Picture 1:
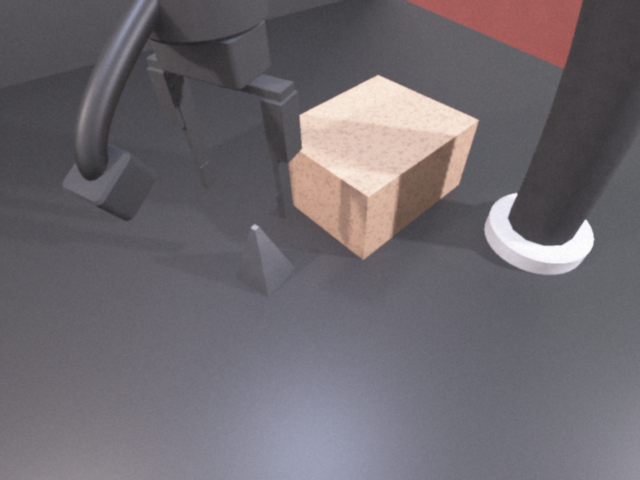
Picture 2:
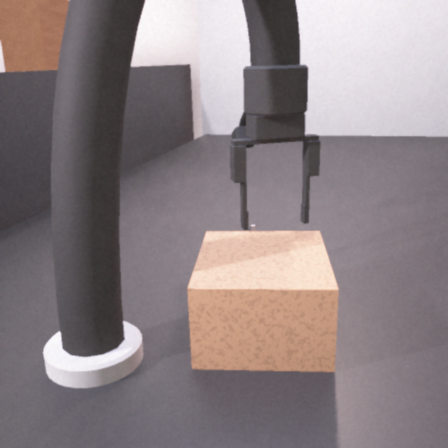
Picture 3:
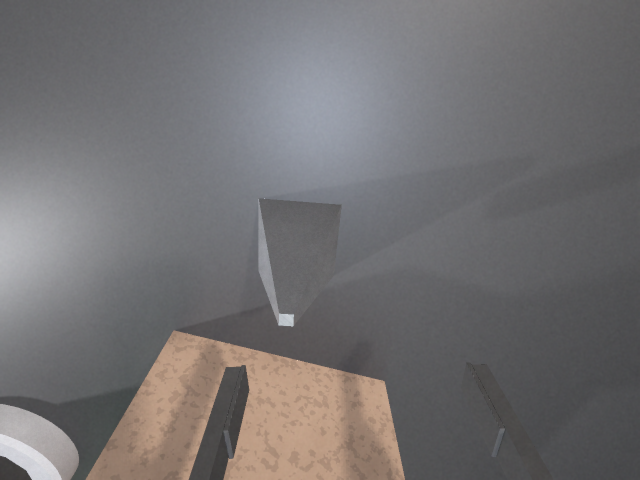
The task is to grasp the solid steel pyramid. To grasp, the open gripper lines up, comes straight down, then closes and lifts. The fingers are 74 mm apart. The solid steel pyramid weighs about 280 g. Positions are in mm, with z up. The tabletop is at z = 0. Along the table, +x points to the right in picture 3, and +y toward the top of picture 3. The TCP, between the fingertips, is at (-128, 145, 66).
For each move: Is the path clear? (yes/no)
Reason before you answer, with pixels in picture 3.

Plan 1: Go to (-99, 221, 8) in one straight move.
Path of the gripper's tip: (355, 376) to (423, 125)
Height above the table: 66 mm to 8 mm
After 27 mm, a finger hits the solid steel pyramid at (273, 310).
Answer: no
